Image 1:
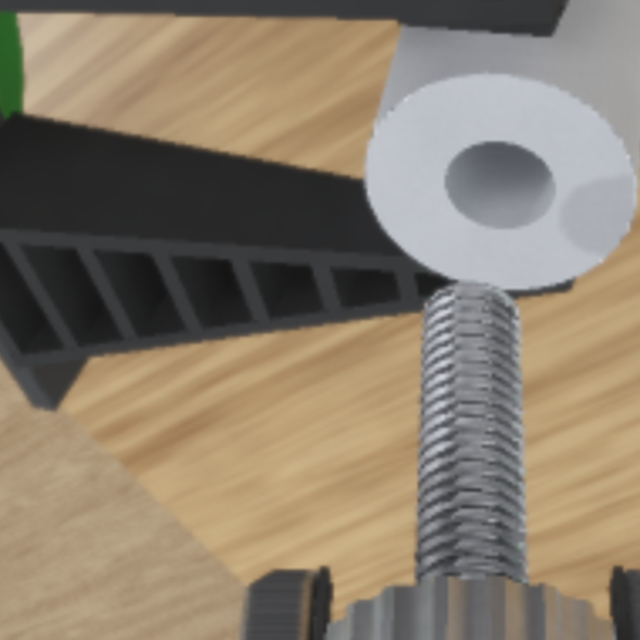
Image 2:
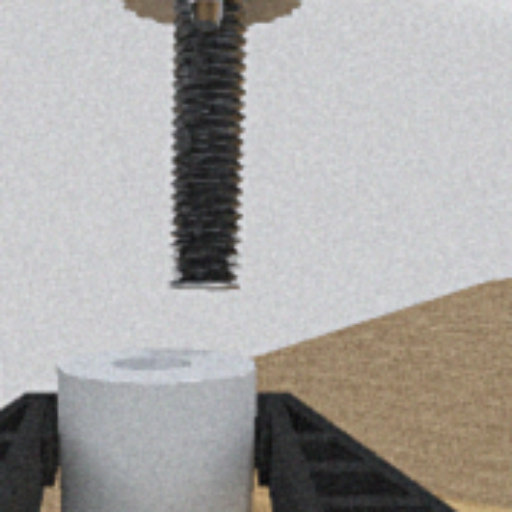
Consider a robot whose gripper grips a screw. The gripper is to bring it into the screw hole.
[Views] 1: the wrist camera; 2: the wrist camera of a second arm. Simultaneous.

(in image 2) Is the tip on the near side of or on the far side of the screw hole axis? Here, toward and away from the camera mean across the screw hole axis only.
near side
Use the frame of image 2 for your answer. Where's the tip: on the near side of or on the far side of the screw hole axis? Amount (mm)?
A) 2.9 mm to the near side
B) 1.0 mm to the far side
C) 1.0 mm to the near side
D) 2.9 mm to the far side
A
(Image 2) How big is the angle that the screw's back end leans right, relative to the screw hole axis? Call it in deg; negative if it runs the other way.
1
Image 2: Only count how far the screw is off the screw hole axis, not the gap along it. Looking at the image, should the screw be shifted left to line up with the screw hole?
Yes
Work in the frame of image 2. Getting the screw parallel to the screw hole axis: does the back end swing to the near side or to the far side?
near side
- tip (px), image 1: [471, 314]
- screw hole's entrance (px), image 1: [500, 187]
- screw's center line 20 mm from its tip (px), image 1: [471, 447]
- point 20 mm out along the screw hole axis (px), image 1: [478, 308]
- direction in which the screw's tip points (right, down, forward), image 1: [0.00, -0.82, 0.57]
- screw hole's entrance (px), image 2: [151, 363]
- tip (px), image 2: [204, 288]
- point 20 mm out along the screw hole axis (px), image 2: [151, 241]
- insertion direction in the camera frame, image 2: [0.00, 0.97, 0.23]
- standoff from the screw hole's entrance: 12.6 mm
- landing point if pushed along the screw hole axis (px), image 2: [204, 366]
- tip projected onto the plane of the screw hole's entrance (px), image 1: [484, 241]
